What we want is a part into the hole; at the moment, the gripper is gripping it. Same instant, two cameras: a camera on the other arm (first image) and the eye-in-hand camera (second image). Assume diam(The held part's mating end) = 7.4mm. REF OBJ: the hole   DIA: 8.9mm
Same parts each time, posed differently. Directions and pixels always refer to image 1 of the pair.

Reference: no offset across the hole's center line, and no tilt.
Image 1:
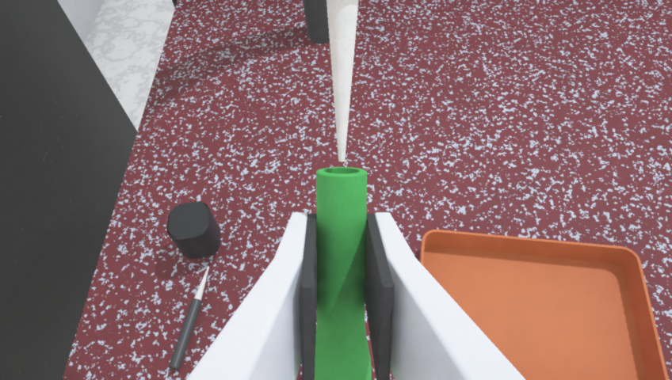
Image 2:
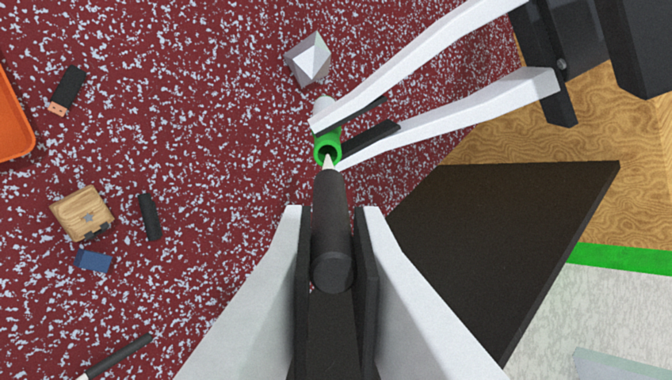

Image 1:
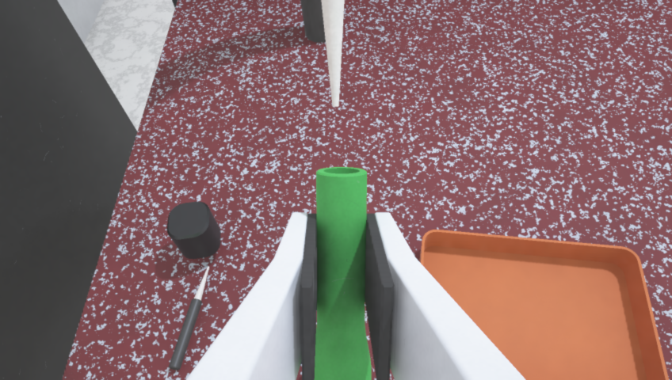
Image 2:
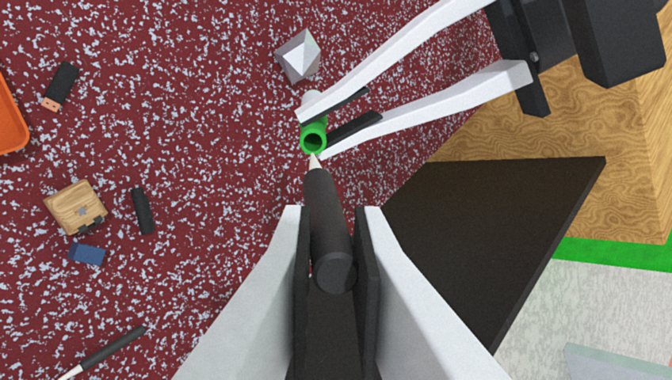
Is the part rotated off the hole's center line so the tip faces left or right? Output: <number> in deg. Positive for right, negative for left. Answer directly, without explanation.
2
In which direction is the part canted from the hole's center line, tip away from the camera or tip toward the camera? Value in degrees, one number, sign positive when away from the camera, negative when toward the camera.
3
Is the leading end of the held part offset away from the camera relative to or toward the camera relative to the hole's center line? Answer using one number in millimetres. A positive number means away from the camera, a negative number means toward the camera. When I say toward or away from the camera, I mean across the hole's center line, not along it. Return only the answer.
1.0
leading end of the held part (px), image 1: x=335, y=106
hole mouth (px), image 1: x=341, y=170
